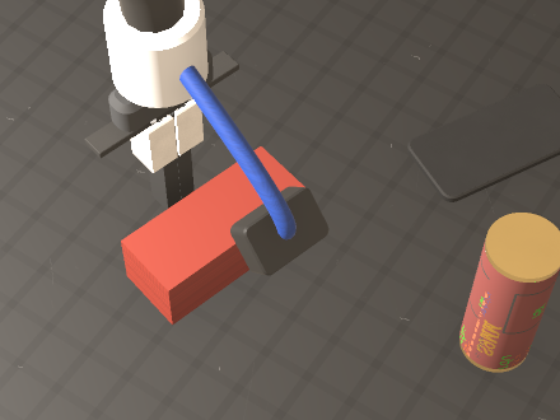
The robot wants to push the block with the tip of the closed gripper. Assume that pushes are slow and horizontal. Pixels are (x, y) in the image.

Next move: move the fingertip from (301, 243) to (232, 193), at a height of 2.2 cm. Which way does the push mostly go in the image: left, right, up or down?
left

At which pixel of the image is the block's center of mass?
(217, 234)

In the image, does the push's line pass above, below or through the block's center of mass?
Above it

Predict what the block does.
It slides, and turns counterclockwise by about 45° (seen from above).
